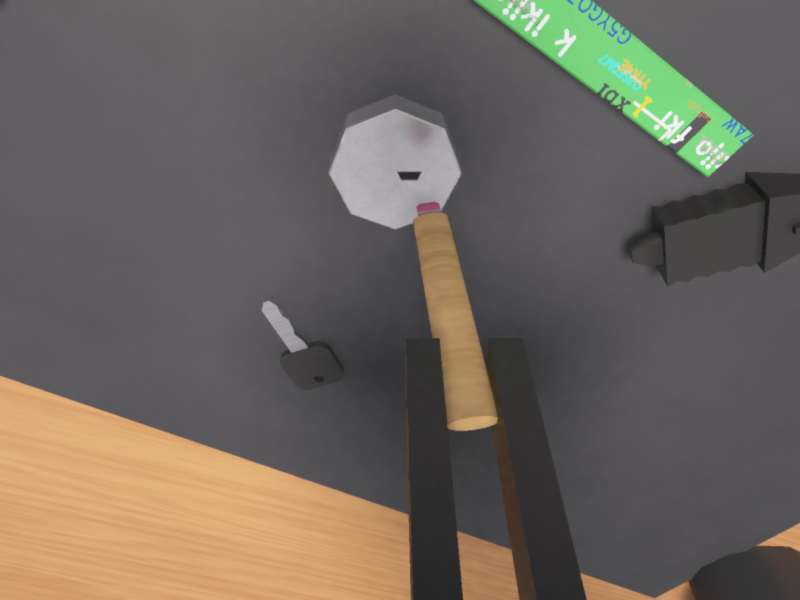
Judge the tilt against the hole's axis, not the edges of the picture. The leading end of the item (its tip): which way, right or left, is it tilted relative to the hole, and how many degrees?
Left, 3°
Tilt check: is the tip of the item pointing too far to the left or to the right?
left
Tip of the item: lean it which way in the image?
Right
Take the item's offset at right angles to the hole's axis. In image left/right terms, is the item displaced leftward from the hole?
No
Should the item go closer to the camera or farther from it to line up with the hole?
Farther
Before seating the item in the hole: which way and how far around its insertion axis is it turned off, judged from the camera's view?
counterclockwise 8°
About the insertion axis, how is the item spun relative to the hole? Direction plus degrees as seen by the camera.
CCW 8°
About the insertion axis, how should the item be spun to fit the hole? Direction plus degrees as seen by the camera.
CW 8°
